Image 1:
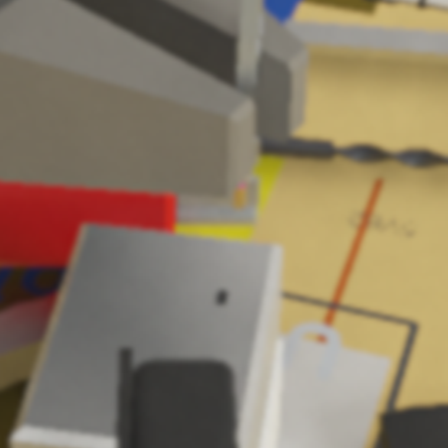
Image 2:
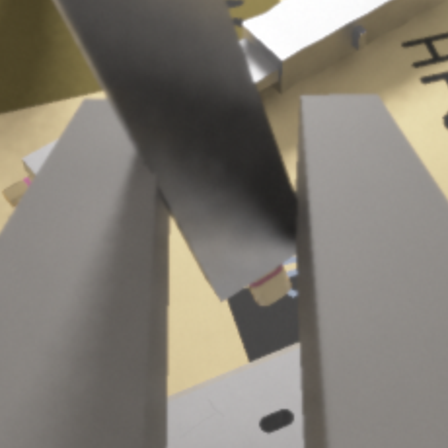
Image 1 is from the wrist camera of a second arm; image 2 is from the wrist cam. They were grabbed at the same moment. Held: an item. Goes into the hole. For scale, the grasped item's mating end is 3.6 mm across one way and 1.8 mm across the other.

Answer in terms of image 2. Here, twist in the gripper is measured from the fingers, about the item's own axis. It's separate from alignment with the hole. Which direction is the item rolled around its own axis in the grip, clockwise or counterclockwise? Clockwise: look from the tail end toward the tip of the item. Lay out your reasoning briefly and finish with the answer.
Across its tip, its midline runs from (257, 303) to (290, 282)
Square in the fingers, that would run from (254, 295) to (292, 290)
So it's rolled about 29° counterclockwise
=> Counterclockwise
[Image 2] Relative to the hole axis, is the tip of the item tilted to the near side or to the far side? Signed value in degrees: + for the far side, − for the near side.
+6
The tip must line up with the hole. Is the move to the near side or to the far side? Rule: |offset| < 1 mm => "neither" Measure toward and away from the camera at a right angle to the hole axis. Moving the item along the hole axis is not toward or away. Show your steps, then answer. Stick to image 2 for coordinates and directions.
Image 2: tip at (273, 292), hole at (276, 420)
Image 1: tip at (238, 205), hole at (221, 297)
Let g be the gap along the axis, d the offset away from image 2's camera, and s the offset to the right in image 2
s ≈ -0.8 mm
In image 2 it looks 11.4 mm out along the axis: 0.47 g + 0.88 d + 0.01 s = 11.4
In image 1 it looks 14.0 mm out along the axis: 0.74 g - 0.39 d - 0.54 s = 14.0
Solving: g = 19.6 mm, d = 2.5 mm
=> Near side
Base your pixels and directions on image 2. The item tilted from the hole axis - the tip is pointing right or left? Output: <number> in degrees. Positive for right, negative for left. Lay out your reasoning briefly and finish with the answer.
Tip at (273, 292)
30 mm back along its center line: (181, 89)
If it were straight, that would be at (282, 49)
The difference has a component of 98.1 px left
At about 14.48 px/mm, that's 98.1 / 14.48 = 6.8 mm
Its tail end leans asin(6.8 / 30) = 13° that way, so its tip points right
=> +13
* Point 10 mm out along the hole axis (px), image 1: (222, 249)
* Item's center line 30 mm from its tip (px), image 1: (251, 22)
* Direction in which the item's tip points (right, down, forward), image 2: [0.25, 0.48, 0.84]
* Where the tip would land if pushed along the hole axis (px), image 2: (269, 399)
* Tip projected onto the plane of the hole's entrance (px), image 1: (236, 301)
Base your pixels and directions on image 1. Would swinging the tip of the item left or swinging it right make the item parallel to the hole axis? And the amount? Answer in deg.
Right, 3°
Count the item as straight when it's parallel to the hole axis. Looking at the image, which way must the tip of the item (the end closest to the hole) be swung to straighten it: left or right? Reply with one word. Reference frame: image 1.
right
